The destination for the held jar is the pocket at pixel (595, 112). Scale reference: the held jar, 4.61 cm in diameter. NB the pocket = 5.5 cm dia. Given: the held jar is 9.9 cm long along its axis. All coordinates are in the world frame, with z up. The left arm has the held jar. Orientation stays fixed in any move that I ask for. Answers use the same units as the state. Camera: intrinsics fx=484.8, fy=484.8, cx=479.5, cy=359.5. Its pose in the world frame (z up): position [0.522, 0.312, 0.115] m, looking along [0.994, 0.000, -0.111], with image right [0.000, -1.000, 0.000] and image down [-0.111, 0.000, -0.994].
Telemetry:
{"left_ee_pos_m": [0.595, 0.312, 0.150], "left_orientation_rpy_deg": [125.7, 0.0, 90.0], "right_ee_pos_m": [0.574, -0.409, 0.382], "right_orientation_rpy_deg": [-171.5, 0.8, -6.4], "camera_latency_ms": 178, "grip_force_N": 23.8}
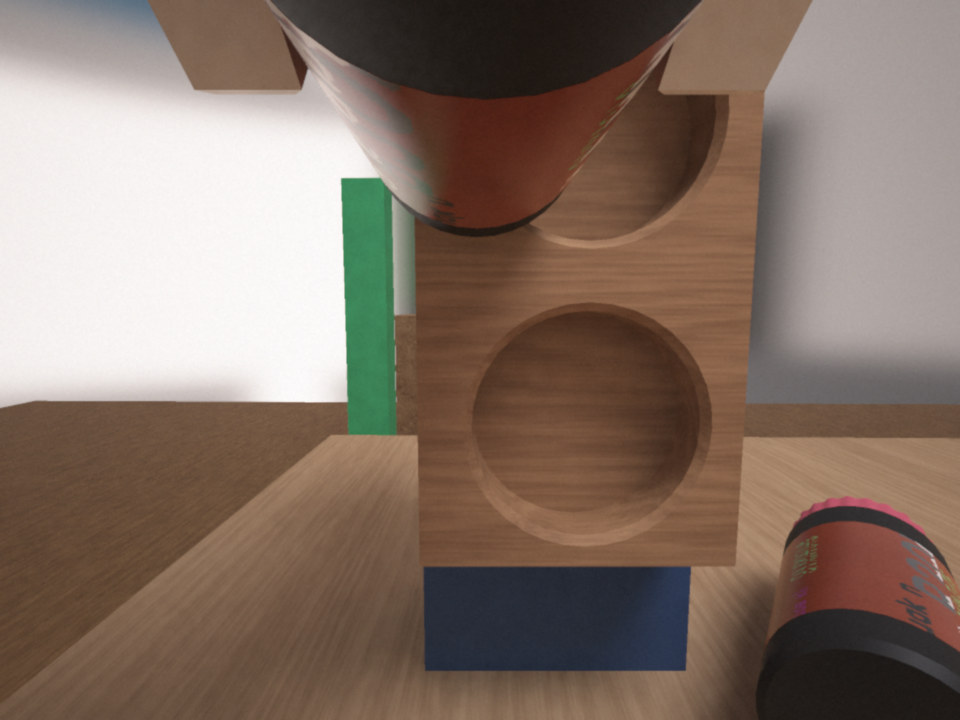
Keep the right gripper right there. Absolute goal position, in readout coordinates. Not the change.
[0.574, -0.409, 0.382]

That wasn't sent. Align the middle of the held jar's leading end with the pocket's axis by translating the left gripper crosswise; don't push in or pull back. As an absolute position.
[0.595, 0.286, 0.155]
